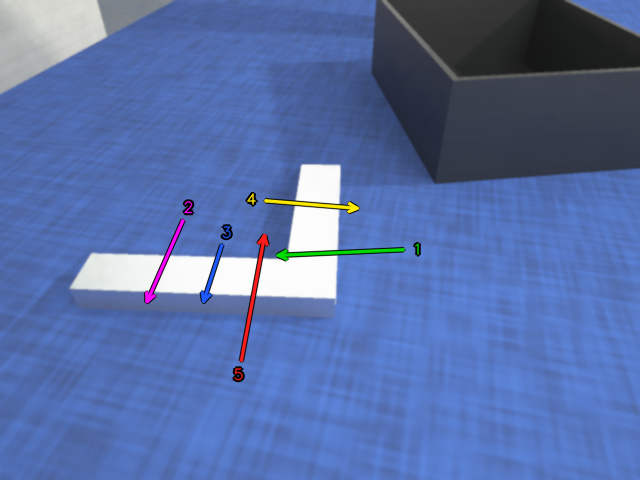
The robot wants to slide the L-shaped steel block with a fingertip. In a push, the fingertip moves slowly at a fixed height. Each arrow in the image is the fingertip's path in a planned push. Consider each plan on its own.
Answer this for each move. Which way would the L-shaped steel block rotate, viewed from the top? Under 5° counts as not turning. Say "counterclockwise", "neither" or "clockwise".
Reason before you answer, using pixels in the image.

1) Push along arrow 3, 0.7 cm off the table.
Center of mass: (259, 252)
Path: (221, 245) to (203, 301)
Looking along the push, its line passes 2.0 cm right of the center of mass.
Pushing on the right turns it counterclockwise.
Answer: counterclockwise

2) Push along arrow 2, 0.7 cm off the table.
Center of mass: (259, 252)
Path: (182, 220) to (147, 301)
Looking along the push, its line passes 4.5 cm right of the center of mass.
Pushing on the right turns it counterclockwise.
Answer: counterclockwise
